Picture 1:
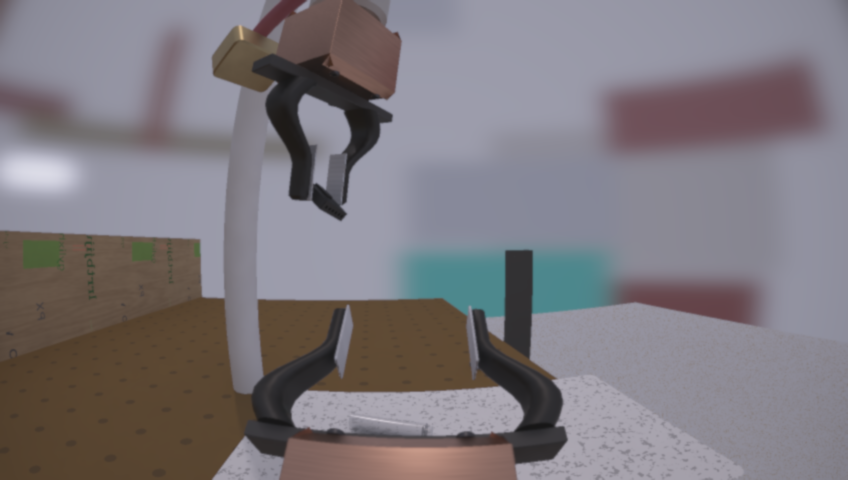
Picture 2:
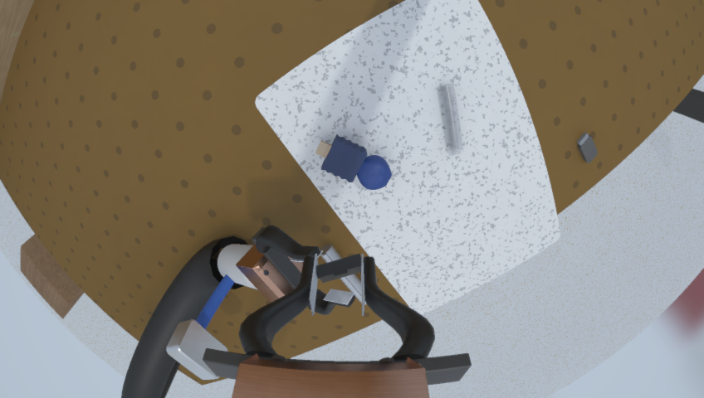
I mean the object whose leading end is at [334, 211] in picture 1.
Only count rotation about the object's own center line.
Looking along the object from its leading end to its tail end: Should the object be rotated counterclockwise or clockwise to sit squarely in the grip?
counterclockwise

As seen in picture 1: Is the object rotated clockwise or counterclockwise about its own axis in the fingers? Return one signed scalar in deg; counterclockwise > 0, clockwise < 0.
-16.9

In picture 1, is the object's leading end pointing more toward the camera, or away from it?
toward
